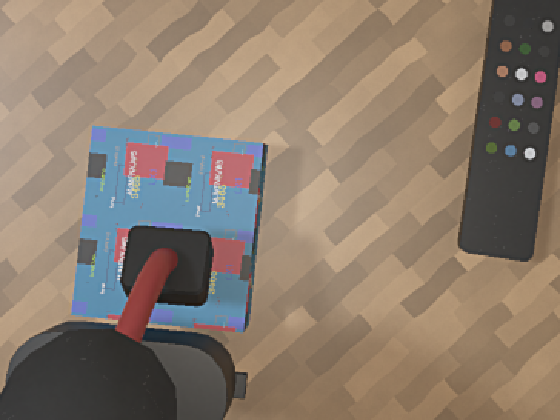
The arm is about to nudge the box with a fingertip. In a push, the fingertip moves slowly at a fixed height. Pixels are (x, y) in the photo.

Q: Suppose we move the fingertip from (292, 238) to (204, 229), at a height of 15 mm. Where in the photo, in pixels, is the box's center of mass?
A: (172, 227)

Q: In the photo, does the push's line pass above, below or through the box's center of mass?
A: Through it

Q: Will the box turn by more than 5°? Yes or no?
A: No
